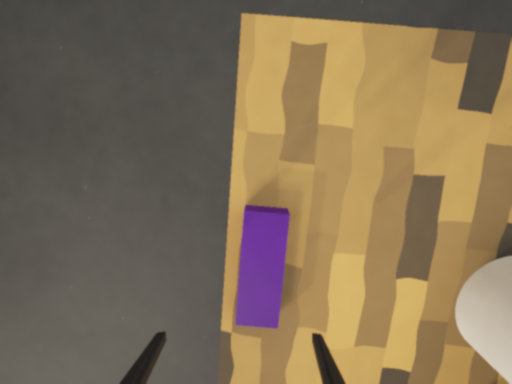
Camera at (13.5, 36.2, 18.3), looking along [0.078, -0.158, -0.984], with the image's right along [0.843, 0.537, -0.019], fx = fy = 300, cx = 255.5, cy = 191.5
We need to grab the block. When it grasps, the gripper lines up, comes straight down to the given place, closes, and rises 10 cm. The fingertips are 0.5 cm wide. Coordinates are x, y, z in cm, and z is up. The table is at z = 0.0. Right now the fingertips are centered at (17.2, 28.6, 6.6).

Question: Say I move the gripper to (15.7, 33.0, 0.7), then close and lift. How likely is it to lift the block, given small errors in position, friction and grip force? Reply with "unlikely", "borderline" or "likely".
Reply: borderline

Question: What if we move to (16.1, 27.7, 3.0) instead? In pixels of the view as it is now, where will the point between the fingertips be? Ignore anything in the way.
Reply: (217, 297)

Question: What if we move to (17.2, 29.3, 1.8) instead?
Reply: (251, 274)
